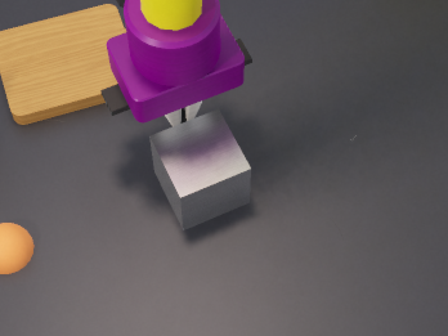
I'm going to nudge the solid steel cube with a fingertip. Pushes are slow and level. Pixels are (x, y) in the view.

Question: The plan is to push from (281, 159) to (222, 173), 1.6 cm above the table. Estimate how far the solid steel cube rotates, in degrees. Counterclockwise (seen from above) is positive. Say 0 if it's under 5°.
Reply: 0
